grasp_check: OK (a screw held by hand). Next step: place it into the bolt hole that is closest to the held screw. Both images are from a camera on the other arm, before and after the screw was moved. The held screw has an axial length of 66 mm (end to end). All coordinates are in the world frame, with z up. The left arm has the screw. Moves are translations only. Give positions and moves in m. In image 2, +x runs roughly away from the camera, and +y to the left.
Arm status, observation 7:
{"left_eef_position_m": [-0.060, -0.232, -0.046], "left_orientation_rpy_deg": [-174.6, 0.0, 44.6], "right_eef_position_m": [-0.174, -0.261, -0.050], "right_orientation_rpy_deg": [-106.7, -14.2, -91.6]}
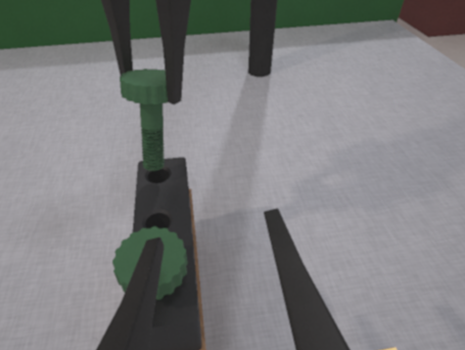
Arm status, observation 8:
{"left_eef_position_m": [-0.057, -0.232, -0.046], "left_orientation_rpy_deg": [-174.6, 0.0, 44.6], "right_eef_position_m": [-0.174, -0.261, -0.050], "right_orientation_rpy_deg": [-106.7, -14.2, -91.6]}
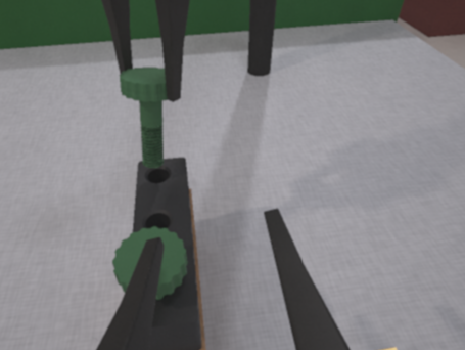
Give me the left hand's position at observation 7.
[-0.060, -0.232, -0.046]
